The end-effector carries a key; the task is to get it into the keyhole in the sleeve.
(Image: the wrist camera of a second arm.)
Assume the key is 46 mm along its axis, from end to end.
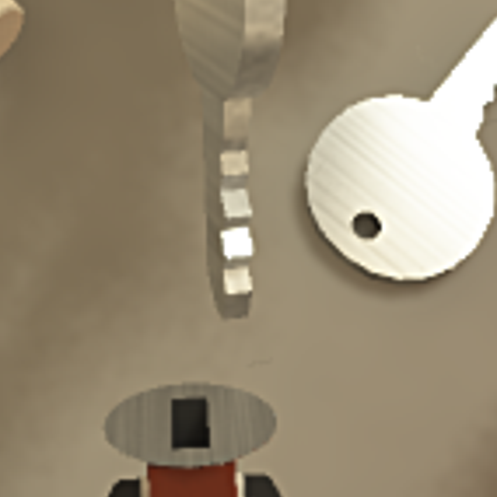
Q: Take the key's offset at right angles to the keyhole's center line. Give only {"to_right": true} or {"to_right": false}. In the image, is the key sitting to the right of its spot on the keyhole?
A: {"to_right": true}
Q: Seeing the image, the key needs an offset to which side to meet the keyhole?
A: The left
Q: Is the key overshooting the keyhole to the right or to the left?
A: right
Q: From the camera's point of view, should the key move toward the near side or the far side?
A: Toward the near side.
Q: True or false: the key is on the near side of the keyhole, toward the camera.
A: False
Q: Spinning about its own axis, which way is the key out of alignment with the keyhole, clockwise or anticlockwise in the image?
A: It's out anticlockwise.
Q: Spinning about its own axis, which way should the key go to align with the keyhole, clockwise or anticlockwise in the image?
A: It should go clockwise.
